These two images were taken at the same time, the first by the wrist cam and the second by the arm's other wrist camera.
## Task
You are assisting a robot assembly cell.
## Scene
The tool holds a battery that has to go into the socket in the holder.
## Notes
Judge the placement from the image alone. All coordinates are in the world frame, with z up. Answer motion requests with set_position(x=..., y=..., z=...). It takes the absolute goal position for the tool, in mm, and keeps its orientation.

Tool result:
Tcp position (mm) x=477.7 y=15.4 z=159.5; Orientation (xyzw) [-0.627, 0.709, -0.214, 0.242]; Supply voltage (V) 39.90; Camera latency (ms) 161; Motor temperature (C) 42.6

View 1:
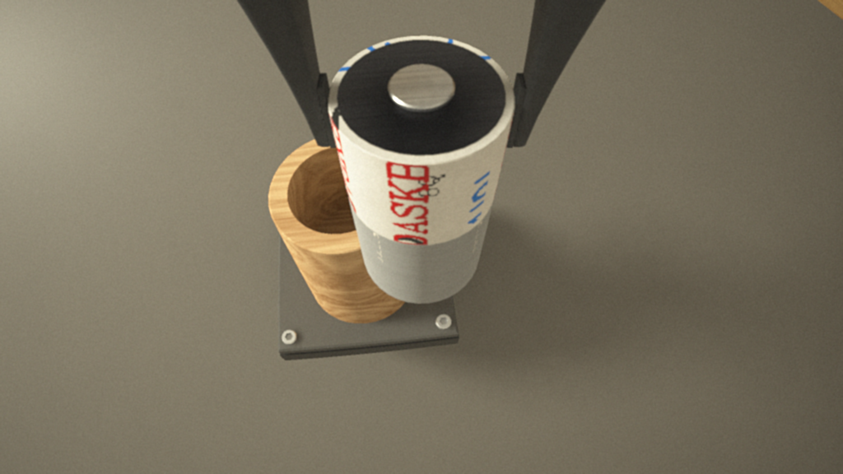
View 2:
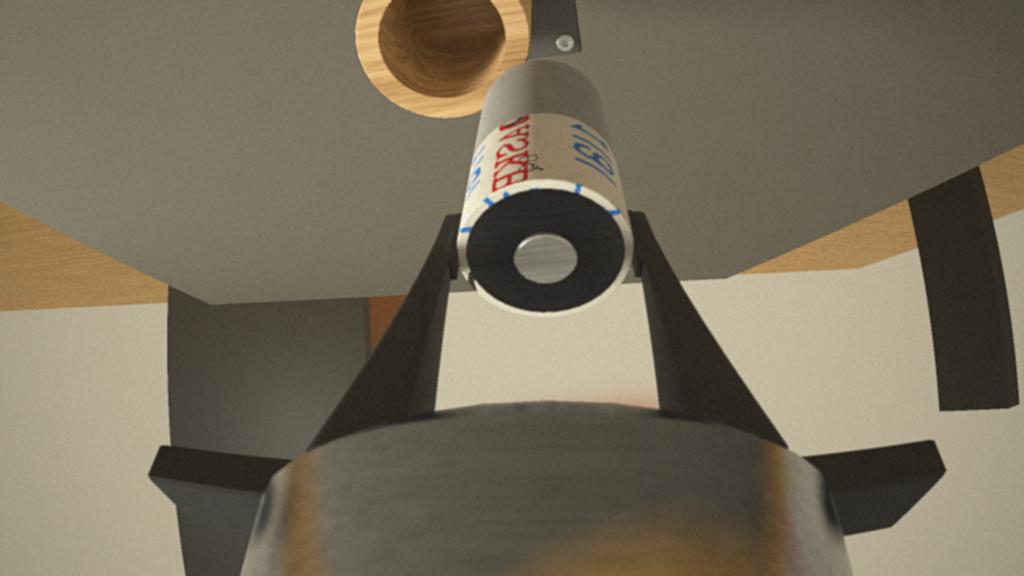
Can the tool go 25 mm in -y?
set_position(x=477.7, y=-9.6, z=159.5)
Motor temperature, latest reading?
42.6 C
